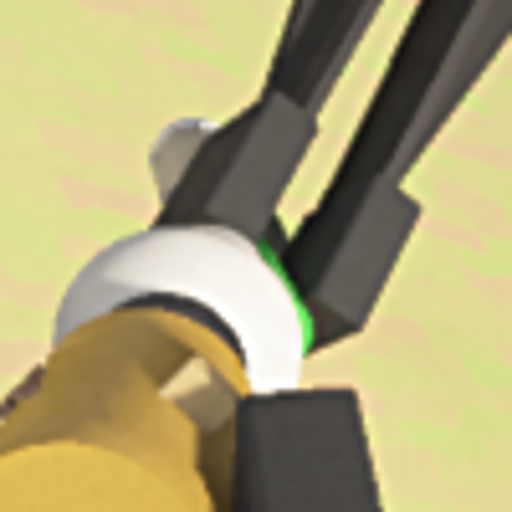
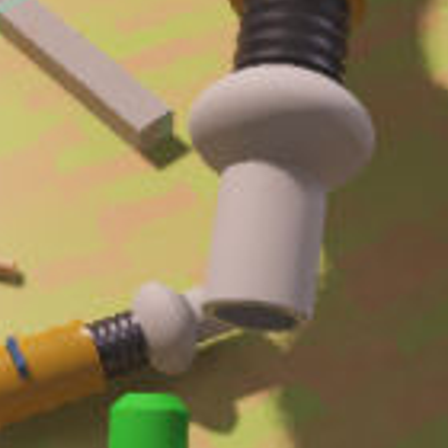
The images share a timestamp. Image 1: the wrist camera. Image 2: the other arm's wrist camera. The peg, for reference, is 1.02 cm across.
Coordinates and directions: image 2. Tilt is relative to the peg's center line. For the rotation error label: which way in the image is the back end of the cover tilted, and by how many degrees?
Right, 7°
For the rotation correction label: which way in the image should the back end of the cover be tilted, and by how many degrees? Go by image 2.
Left, 7°
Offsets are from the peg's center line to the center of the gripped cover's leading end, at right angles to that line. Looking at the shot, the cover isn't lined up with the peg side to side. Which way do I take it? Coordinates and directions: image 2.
Left
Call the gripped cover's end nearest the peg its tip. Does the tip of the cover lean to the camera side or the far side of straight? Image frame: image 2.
It leans to the camera side, by 9°.
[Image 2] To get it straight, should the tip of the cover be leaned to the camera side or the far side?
Lean it 9° to the far side.
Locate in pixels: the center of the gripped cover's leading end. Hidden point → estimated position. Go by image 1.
(206, 283)
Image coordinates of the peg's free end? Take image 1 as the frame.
(272, 337)
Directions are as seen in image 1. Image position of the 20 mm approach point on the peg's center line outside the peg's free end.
(293, 381)
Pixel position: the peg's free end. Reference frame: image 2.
(150, 394)
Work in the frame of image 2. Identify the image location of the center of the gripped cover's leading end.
(255, 318)
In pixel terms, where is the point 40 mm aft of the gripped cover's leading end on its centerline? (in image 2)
(291, 49)
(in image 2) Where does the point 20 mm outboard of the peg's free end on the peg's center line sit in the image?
(156, 242)
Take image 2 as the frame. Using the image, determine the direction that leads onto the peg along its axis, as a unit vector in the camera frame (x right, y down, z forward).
[-0.04, 0.97, -0.22]
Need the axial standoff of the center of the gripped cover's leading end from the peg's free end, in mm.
10.2 mm
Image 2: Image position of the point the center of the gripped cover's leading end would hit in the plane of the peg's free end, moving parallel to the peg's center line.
(253, 397)
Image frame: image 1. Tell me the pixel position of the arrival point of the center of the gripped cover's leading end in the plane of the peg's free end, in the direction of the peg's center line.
(200, 265)
